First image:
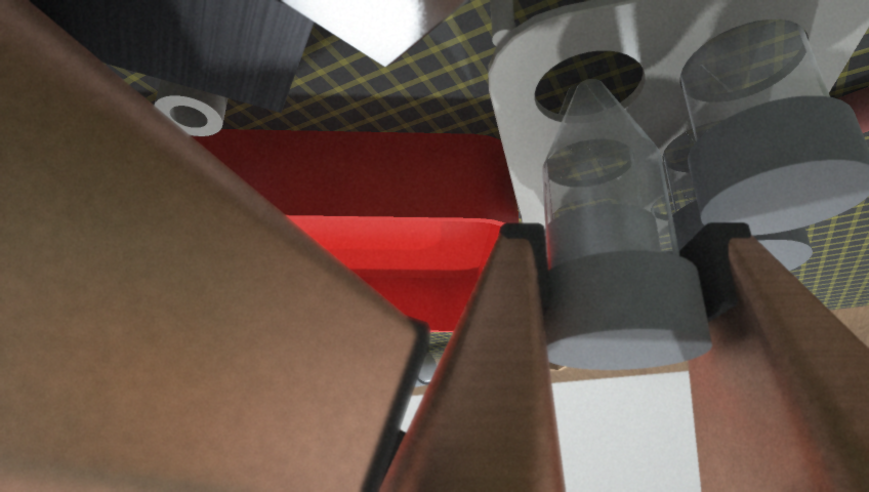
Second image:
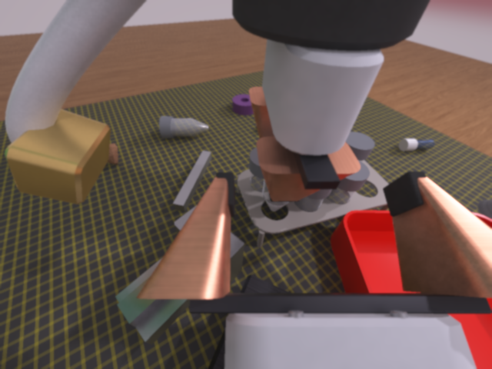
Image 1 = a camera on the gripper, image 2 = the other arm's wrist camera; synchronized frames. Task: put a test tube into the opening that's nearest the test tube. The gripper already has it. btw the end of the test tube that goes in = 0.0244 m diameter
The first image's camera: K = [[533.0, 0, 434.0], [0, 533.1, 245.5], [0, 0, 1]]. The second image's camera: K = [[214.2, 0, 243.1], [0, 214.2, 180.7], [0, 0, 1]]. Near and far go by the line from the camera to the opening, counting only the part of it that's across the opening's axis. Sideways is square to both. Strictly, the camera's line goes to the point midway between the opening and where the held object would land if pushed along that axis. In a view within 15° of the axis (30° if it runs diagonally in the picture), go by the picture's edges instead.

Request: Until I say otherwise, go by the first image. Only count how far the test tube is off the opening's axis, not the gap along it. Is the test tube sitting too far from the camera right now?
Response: No

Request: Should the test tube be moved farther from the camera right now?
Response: Yes

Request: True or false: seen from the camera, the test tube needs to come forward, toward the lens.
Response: False
